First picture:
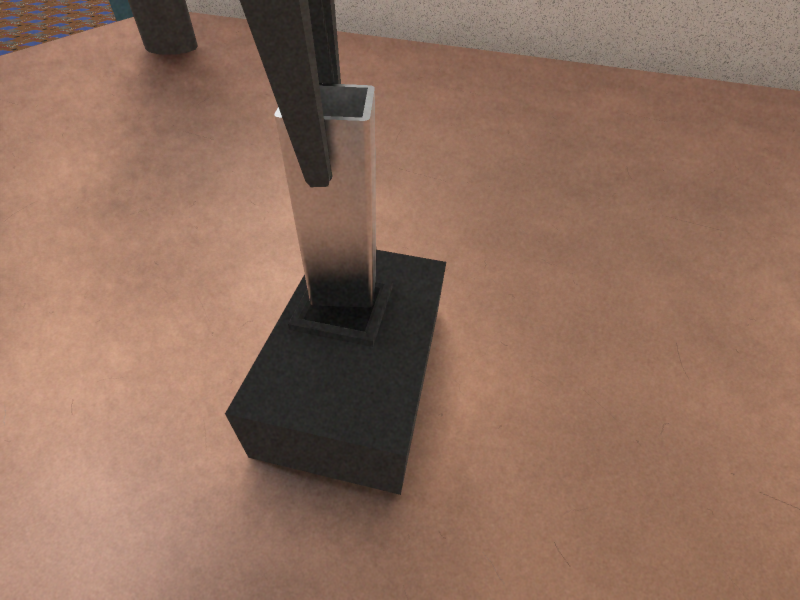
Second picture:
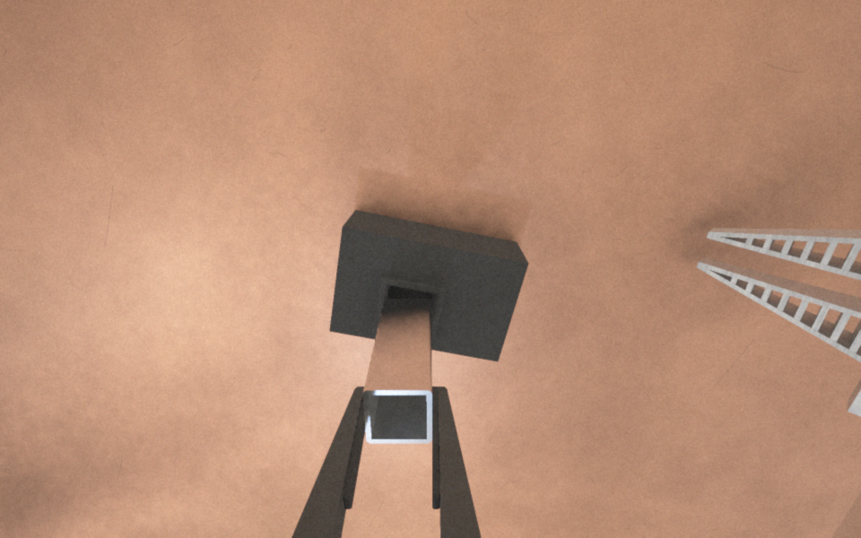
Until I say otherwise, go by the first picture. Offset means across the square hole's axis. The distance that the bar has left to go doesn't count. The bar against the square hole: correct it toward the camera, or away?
away
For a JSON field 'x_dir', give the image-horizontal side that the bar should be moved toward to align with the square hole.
left
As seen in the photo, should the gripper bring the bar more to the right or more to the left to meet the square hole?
It should bring it more to the left.
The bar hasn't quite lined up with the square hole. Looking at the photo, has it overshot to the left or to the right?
It has overshot to the right.
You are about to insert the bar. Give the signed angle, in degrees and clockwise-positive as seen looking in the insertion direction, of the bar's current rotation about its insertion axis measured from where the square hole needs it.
-11°
